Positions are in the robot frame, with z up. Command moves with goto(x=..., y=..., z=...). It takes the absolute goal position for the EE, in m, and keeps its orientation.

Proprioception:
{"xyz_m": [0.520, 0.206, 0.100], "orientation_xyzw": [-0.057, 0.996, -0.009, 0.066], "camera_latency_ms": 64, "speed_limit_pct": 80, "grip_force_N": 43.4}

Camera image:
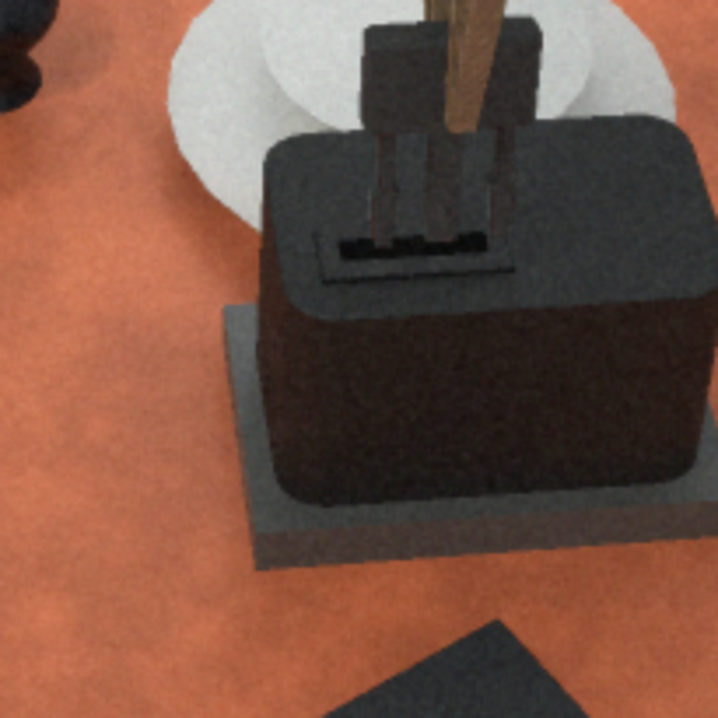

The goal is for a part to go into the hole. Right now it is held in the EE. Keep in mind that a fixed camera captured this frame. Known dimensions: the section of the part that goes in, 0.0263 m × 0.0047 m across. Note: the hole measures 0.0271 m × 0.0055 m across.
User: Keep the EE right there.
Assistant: goto(x=0.520, y=0.206, z=0.100)
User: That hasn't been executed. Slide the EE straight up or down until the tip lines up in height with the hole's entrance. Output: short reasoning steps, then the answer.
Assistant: Now at [0.520, 0.206, 0.100]
Move by [0.000, 0.000, -0.009]
x: 0.520 + 0.000 = 0.520
y: 0.206 + 0.000 = 0.206
z: 0.100 - 0.009 = 0.091
So: goto(x=0.520, y=0.206, z=0.091)
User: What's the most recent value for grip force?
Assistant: 43.4 N
